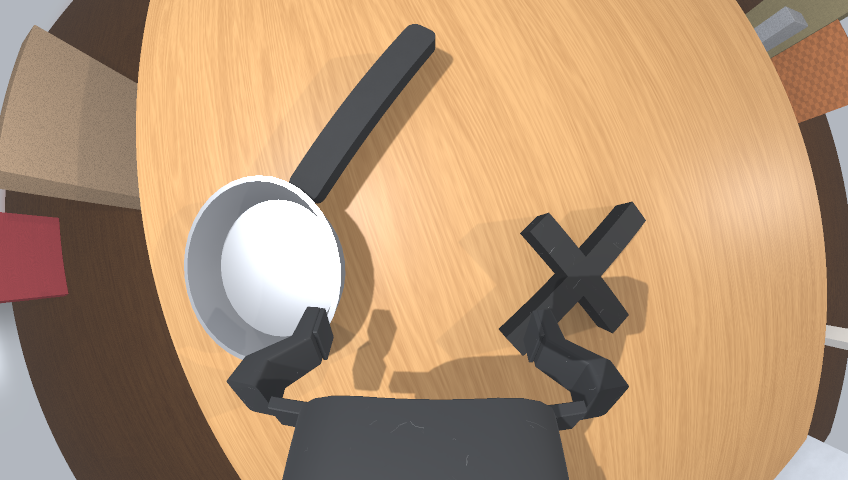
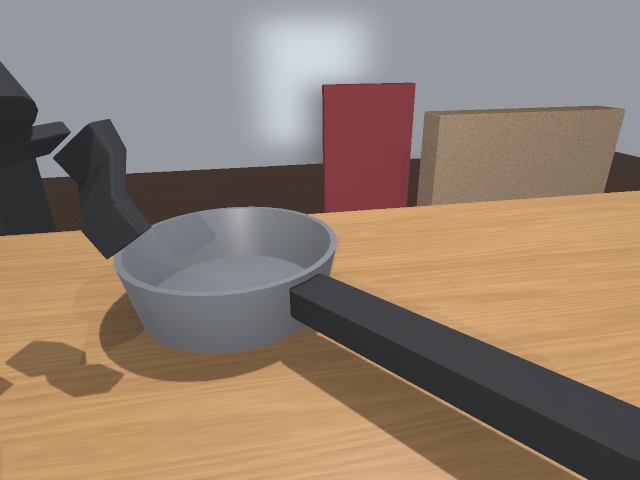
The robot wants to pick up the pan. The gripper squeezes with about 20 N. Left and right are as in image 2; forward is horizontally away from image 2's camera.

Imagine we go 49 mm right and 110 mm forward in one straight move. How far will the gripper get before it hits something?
All the way
